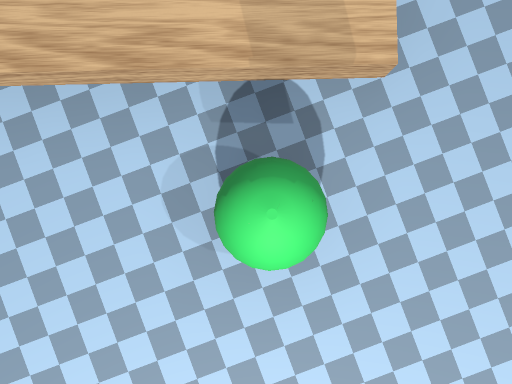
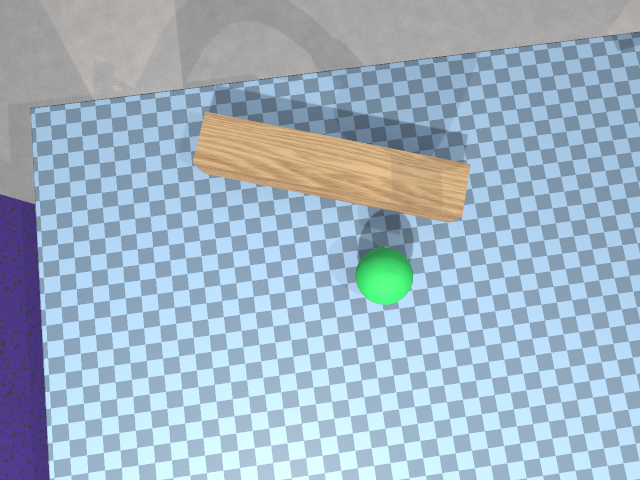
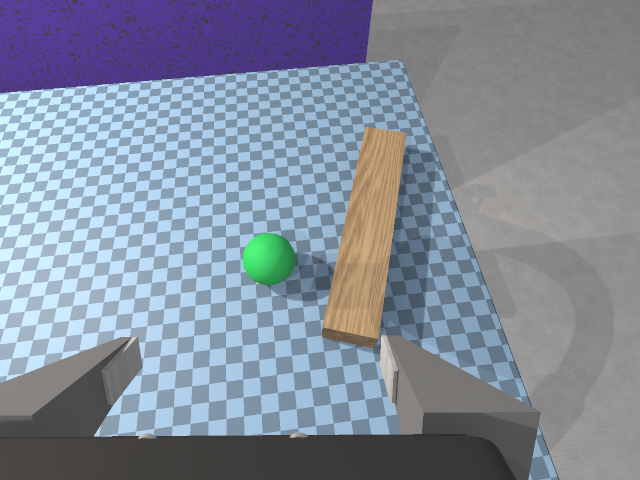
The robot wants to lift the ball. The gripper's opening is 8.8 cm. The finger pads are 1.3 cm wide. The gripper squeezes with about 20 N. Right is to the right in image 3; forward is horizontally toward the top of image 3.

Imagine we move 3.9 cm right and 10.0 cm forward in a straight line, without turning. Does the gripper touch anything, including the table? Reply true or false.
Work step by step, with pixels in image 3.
Path of the gripper's tip: (260, 350) to (354, 147)
Height above the table: 17.1 cm to 17.1 cm
Nothing is in the way.
Answer: false
